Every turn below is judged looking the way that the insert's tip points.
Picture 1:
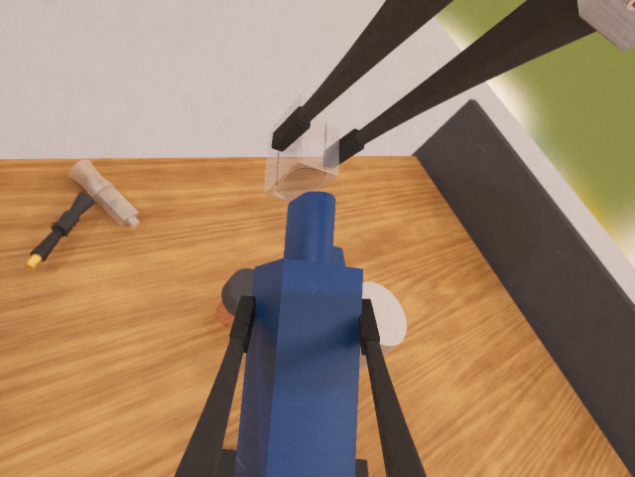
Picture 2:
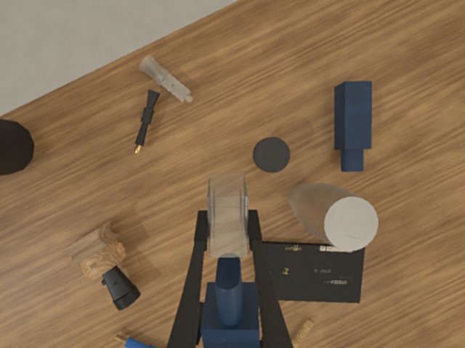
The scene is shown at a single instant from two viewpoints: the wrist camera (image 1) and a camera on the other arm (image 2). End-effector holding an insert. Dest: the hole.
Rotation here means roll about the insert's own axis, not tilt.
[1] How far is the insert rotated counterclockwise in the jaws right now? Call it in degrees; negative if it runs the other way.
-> -25
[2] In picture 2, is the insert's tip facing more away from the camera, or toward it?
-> Toward
